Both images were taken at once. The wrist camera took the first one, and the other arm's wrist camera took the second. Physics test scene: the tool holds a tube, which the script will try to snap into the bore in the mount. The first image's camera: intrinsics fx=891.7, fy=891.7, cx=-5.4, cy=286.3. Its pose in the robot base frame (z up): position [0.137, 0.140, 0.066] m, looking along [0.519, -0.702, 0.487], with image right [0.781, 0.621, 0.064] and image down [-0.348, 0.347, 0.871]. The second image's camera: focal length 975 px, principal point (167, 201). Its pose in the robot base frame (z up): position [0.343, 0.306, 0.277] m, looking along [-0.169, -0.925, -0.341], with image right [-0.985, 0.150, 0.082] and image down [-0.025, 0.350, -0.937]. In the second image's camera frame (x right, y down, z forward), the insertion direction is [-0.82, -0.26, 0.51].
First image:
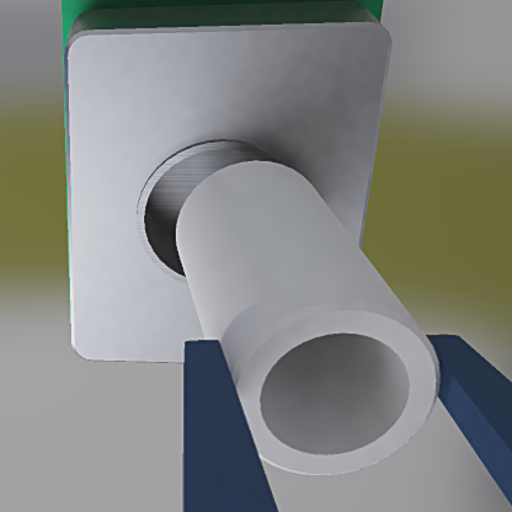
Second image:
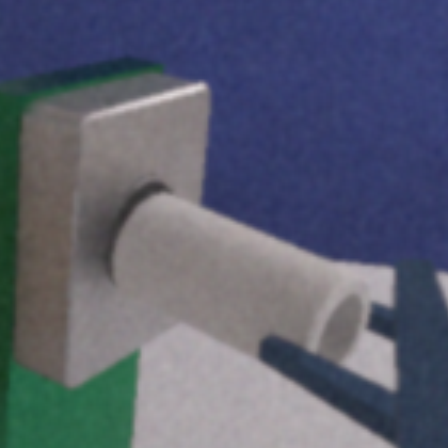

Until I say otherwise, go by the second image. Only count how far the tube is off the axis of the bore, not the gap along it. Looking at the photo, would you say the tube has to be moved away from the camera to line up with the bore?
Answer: Yes
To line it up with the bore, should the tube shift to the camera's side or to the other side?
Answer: the other side
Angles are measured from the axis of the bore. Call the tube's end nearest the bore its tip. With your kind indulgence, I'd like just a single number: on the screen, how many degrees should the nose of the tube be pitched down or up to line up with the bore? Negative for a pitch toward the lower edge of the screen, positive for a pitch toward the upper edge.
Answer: -5°
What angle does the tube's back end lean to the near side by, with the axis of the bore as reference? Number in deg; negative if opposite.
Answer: 4
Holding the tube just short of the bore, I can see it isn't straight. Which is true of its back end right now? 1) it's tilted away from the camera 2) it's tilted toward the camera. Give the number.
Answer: 2
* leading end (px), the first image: (249, 230)
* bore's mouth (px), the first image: (218, 218)
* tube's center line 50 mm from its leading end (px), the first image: (303, 337)
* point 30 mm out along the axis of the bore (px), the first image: (228, 278)
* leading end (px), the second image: (150, 245)
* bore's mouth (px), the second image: (144, 233)
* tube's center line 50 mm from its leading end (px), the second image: (281, 306)
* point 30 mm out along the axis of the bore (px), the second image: (223, 259)
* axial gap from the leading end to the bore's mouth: 7 mm
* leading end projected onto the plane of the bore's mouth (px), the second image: (132, 239)
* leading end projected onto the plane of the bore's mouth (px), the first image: (246, 218)
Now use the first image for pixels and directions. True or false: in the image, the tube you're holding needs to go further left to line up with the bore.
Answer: True
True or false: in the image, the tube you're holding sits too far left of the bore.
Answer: False
